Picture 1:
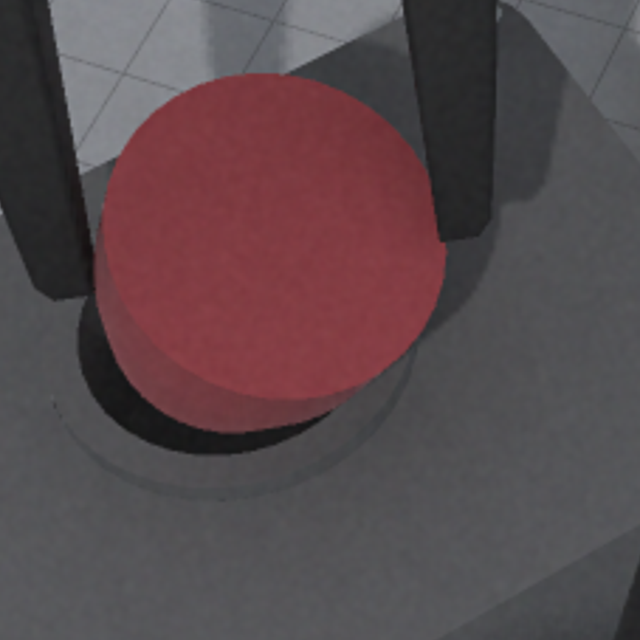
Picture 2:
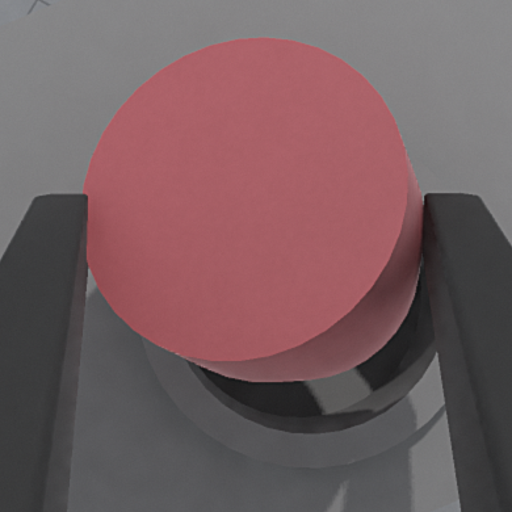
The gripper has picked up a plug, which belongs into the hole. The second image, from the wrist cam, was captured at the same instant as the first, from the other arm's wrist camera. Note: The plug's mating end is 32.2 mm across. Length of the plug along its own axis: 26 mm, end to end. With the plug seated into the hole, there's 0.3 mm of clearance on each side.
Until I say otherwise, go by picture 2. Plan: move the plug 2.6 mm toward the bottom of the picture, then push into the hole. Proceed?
Not yet. Tilt the plug's back end 18° to the right and 16° toward the bottom of the picture, pivoting on its leading end. Then make that move, and push it straight in.
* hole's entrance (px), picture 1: (228, 324)
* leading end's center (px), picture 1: (227, 316)
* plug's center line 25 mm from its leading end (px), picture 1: (276, 236)
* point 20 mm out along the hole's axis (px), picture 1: (199, 218)
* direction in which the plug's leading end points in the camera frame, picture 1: [-0.33, 0.34, 0.88]
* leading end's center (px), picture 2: (307, 269)
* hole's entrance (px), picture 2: (308, 292)
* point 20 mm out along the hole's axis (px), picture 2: (319, 291)
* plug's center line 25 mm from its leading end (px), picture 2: (241, 196)
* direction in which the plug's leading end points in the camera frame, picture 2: [0.34, 0.35, 0.87]
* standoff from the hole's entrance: 5.5 mm
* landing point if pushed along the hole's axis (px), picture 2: (304, 269)
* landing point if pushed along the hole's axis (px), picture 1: (234, 344)

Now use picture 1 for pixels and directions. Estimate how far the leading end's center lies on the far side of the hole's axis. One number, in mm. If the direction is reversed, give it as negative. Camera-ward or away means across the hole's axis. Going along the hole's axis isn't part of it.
-2.7
